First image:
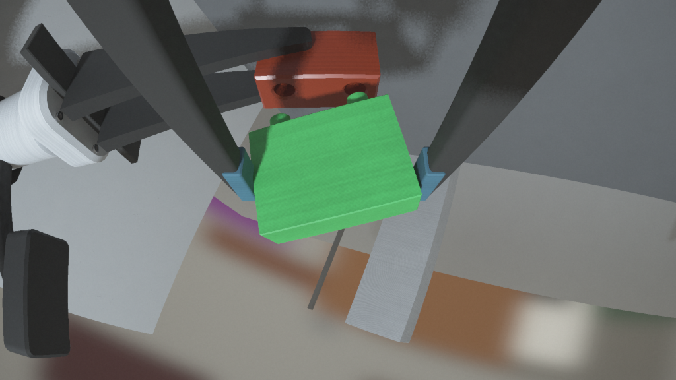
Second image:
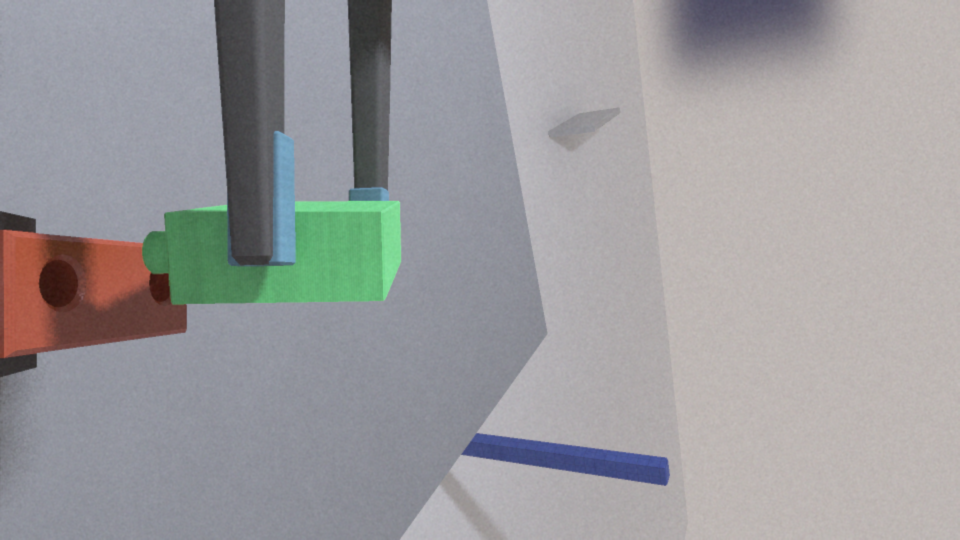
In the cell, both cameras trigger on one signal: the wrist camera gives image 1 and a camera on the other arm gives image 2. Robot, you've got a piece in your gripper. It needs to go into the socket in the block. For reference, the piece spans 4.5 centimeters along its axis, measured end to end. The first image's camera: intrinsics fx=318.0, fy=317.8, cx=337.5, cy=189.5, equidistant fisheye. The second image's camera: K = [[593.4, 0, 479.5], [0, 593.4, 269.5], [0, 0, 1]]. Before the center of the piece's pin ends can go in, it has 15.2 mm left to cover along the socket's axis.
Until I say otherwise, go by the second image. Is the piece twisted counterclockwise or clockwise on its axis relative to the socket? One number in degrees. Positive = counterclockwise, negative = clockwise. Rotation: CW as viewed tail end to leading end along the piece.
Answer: 10
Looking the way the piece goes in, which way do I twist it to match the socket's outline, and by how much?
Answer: Clockwise, 10°
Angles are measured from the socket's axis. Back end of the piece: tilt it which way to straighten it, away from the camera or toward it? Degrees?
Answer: Toward the camera, 11°
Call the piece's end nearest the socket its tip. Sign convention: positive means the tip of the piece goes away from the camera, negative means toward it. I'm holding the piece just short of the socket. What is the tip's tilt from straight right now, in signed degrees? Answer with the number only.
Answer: -11
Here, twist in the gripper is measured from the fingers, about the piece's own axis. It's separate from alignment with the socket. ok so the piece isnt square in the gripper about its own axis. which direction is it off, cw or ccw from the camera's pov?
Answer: ccw
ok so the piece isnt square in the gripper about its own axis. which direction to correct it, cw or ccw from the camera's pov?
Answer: cw
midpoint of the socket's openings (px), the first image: (319, 90)
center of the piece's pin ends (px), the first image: (317, 107)
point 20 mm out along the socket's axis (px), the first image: (318, 130)
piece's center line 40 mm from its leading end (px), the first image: (339, 206)
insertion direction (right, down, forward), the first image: [-0.01, -0.93, 0.37]
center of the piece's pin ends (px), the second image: (183, 243)
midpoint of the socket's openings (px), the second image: (119, 283)
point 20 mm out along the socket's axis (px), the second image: (204, 281)
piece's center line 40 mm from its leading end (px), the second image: (369, 242)
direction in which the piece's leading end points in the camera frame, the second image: [-1.00, 0.01, -0.07]
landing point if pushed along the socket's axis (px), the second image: (119, 246)
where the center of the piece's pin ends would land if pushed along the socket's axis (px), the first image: (318, 78)
